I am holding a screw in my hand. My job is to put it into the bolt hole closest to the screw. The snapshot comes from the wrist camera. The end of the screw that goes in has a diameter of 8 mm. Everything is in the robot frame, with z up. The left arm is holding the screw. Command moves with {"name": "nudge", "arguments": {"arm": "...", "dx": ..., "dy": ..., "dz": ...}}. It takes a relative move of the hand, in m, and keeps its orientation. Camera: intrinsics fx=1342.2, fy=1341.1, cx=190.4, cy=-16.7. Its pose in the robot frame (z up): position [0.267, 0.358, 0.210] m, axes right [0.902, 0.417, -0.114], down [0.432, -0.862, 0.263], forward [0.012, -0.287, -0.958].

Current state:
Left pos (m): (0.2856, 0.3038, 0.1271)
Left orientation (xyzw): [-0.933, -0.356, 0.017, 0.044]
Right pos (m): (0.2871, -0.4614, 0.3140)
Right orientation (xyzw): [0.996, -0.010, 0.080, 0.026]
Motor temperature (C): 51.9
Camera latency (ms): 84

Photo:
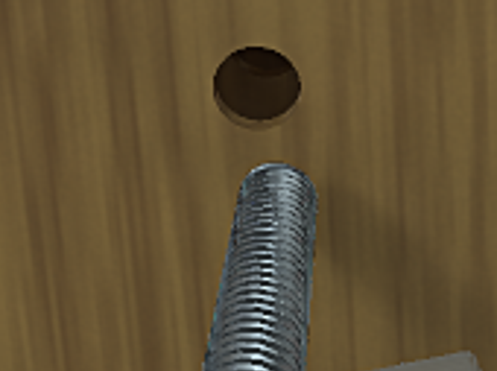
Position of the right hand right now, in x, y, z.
(0.2871, -0.4614, 0.3140)

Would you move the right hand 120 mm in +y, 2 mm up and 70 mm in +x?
{"name": "nudge", "arguments": {"arm": "right", "dx": 0.0700, "dy": 0.1200, "dz": 0.0020}}

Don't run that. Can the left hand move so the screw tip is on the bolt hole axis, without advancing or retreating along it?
{"name": "nudge", "arguments": {"arm": "left", "dx": -0.0062, "dy": 0.0073, "dz": 0.0000}}
